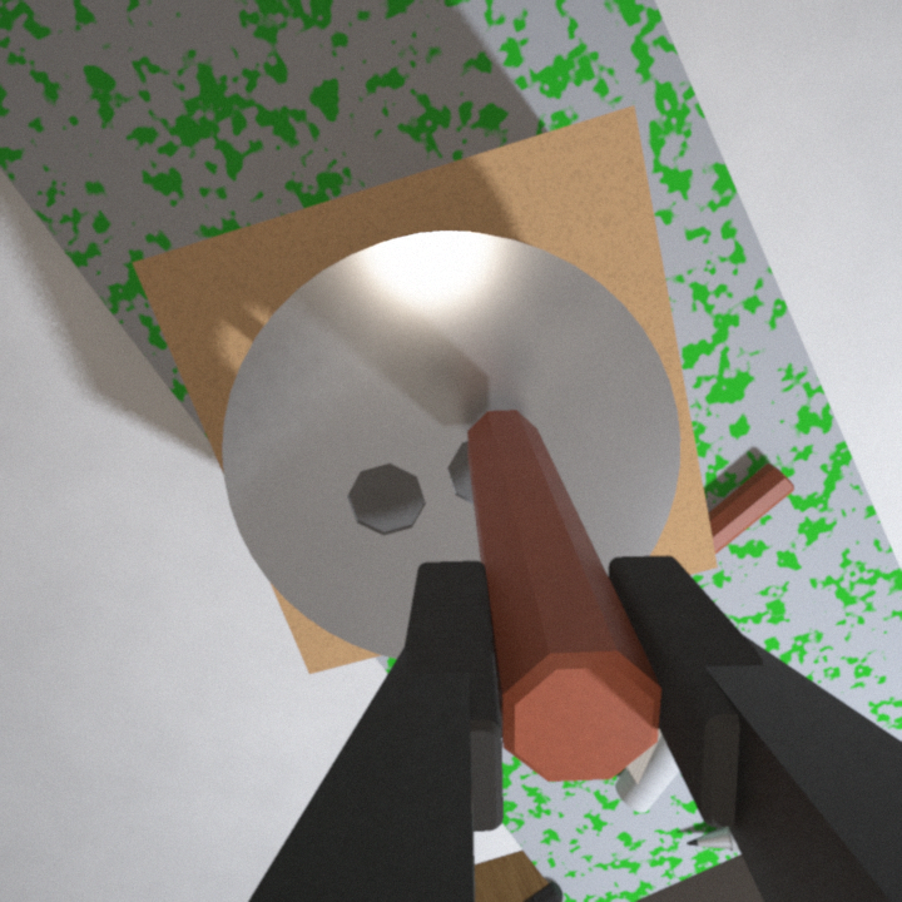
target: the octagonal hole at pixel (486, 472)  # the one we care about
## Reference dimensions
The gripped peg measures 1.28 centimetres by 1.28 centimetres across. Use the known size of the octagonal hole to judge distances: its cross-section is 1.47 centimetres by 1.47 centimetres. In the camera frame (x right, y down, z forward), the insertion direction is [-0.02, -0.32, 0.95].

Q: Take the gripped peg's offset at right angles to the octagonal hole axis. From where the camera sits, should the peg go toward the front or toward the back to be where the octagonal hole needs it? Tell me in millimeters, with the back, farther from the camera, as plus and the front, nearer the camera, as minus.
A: +8 mm
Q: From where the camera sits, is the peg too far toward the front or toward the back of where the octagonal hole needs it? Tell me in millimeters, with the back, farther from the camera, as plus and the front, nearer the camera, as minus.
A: -8 mm
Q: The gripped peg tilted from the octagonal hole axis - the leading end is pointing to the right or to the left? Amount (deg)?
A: 0°
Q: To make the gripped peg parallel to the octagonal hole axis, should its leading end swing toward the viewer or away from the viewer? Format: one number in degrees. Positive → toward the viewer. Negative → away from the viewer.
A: 0
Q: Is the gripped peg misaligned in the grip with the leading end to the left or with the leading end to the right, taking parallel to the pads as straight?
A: Left
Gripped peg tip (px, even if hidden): (502, 442)
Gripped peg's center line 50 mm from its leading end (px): (541, 578)
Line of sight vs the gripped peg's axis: 19°
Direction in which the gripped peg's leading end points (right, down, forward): [-0.02, -0.32, 0.95]
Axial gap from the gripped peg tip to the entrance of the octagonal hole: 0.007 m
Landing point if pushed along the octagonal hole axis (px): (498, 431)
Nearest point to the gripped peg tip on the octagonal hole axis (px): (489, 485)
